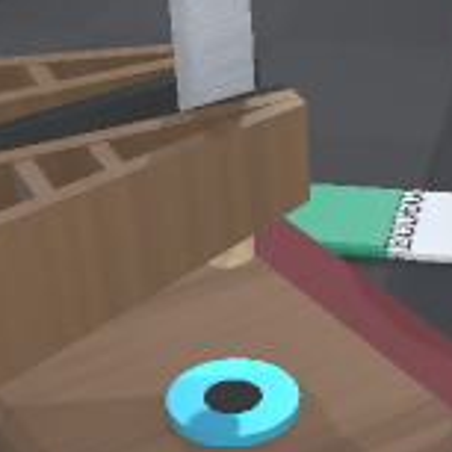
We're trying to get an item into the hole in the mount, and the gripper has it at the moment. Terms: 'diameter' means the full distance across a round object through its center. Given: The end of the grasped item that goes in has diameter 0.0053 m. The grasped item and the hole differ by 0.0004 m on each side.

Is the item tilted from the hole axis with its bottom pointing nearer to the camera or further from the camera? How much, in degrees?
further, 2.9°

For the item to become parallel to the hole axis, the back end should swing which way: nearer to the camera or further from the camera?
further

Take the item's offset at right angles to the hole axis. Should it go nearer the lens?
Yes

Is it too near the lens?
No

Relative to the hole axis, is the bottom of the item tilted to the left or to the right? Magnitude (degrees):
right, 1.1°

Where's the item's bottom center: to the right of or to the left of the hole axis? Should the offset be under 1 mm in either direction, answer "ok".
ok
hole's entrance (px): (232, 396)
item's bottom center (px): (228, 253)
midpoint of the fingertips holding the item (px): (274, 118)
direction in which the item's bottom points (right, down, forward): [0.08, 0.77, 0.64]
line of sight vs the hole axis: 54.5°
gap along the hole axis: 11.0 mm
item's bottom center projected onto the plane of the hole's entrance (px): (233, 343)
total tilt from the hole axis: 3.1°
